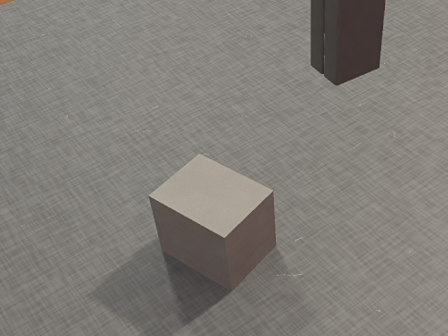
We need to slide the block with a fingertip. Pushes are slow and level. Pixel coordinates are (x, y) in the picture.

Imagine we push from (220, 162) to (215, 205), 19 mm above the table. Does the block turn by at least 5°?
Yes.
